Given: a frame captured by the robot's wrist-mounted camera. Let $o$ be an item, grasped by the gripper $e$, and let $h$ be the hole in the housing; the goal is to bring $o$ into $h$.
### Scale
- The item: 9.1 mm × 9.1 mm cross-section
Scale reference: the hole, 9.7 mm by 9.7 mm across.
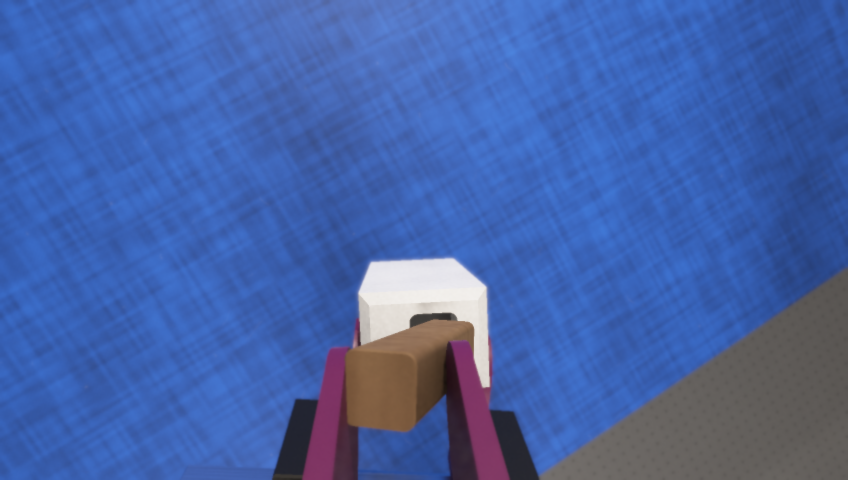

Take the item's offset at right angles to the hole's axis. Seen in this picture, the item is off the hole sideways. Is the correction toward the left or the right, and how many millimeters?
Toward the left, 2.5 mm

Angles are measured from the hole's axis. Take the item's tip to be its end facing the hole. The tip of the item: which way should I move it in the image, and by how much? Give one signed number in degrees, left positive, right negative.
15°

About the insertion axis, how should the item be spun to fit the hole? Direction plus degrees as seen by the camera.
CCW 3°

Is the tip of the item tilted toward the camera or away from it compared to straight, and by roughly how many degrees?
Away from the camera, 13°

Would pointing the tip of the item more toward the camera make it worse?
No

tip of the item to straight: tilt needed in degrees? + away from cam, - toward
-13°

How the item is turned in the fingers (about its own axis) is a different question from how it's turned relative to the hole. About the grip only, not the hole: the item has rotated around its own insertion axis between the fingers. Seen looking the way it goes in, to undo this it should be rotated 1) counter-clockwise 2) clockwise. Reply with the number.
1
